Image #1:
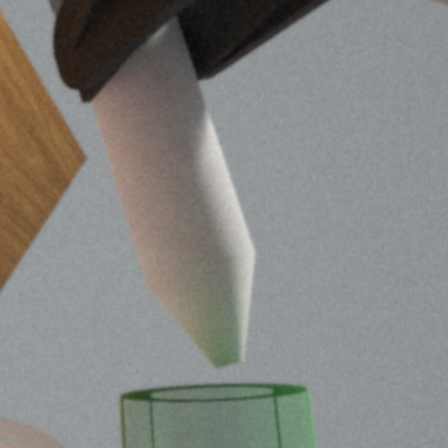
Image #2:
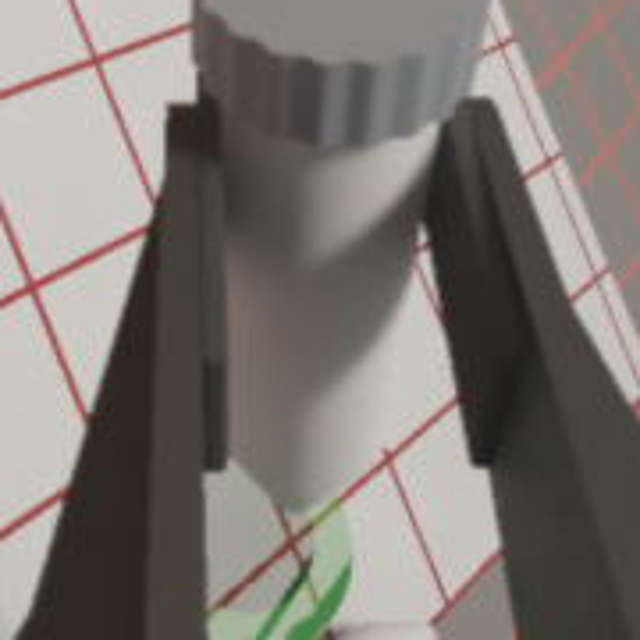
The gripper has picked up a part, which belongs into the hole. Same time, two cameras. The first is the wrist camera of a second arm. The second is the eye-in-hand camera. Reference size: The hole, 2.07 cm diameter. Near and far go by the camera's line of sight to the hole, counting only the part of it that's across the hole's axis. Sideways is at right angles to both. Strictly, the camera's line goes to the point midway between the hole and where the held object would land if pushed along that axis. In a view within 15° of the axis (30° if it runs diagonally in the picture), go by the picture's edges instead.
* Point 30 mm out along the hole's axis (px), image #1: (196, 226)
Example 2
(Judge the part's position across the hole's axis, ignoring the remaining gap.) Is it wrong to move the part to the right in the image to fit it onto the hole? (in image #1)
Yes
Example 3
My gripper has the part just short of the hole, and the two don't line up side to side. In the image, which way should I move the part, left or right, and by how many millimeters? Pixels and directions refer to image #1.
Left, 4 mm
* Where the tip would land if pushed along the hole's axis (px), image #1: (232, 396)
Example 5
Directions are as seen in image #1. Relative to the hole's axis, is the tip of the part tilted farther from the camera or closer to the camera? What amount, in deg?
Farther, 7°
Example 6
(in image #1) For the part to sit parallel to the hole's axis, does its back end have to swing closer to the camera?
No
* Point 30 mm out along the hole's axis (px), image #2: (303, 410)
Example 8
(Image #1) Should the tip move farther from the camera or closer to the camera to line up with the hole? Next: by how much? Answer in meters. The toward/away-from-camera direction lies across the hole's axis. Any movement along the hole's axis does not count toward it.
Closer, 0.006 m
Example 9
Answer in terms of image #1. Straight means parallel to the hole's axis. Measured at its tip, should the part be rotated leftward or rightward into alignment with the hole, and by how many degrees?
Leftward, 12°
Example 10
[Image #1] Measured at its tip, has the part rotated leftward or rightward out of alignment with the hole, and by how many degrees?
Rightward, 12°
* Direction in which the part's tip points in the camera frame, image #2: [0.02, 0.73, 0.68]
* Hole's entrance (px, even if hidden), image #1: (210, 393)
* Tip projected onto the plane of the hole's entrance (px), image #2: (283, 515)
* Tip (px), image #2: (294, 495)
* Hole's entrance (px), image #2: (236, 532)
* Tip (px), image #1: (229, 364)
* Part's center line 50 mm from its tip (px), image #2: (316, 242)
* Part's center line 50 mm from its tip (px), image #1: (150, 111)
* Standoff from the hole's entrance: 0.006 m
